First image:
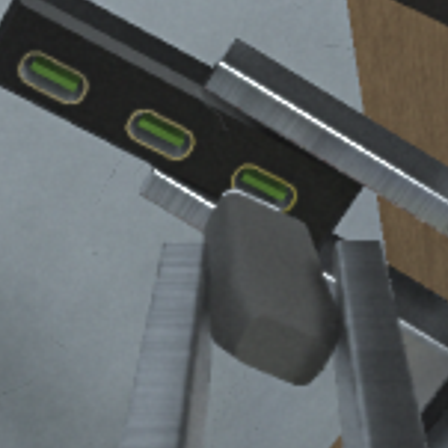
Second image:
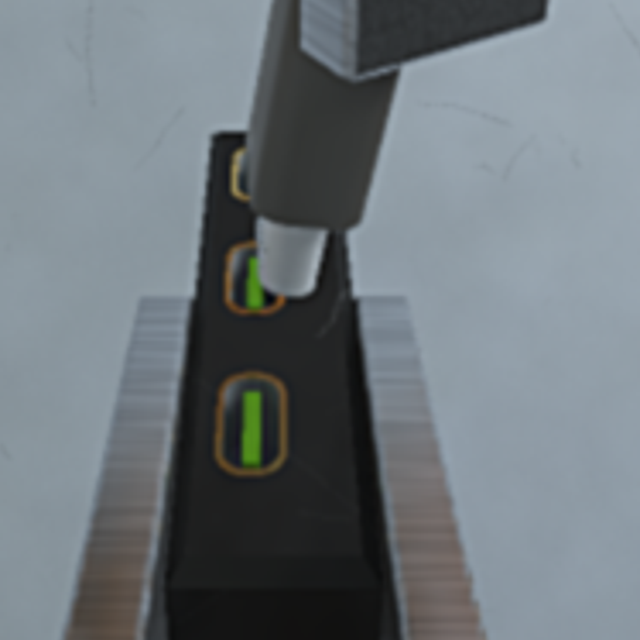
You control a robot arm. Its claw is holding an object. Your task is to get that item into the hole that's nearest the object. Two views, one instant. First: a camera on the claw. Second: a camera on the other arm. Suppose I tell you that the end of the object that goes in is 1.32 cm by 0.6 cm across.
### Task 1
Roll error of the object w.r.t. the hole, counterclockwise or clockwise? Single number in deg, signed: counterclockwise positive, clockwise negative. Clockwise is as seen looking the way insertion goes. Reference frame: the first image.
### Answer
3
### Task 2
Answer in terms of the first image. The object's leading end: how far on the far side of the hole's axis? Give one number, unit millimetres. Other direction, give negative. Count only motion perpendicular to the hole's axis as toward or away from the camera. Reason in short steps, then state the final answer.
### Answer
The first image: tip at [250, 211], hole at [263, 189]
The second image: tip at [283, 256], hole at [251, 421]
Let g be the gap along the axis, d the offset away from the first image's camera, and s the offset to the right in the first image
s ≈ -2.6 mm
In the first image it looks 4.3 mm out along the axis: 0.47 g + 0.88 d + 0.01 s = 4.3
In the second image it looks 17.3 mm out along the axis: 0.69 g - 0.33 d - 0.64 s = 17.3
Solving: g = 19.9 mm, d = -5.7 mm
=> -5.7
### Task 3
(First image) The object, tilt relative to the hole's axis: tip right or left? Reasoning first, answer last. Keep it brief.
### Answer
Tip at [250, 211]
50 mm back along its center line: [280, 343]
If it were straight, that would be at [244, 386]
The difference has a component of 34.4 px right
At about 6.93 px/mm, that's 34.4 / 6.93 = 5.0 mm
Its rear end leans asin(5.0 / 50) = 6° that way, so its tip points left
=> left
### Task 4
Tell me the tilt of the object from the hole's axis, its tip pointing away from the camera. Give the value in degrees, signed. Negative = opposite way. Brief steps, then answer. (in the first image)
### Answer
If it were straight, the object would be seen about 30° from end-on
It's seen about 22° from end-on
Its rear end leans 30 - 22 = 8° closer to the camera, so its tip points farther from the camera
=> 8
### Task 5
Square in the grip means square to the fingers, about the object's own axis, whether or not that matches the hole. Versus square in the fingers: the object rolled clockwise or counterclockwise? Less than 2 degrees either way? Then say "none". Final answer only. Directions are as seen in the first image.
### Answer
clockwise
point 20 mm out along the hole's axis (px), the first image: [263, 237]
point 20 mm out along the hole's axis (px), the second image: [249, 284]
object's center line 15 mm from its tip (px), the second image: [308, 145]
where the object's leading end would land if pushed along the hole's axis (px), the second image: [283, 389]
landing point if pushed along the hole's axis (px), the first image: [252, 165]
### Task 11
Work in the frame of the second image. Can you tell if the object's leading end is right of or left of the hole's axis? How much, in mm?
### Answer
3.8 mm right
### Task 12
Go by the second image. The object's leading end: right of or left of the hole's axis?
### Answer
right
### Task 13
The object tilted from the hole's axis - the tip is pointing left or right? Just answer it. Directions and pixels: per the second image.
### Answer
left
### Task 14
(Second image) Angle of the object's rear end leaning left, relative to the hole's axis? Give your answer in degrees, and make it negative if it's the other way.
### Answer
-10
